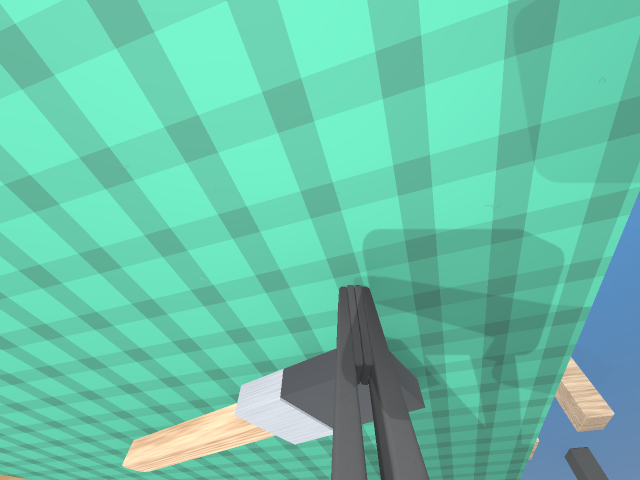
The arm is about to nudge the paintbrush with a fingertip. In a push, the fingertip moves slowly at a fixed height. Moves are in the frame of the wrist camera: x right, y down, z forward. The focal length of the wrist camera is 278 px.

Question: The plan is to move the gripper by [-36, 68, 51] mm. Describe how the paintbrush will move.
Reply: It slides, and turns clockwise by about 10° (seen from above).
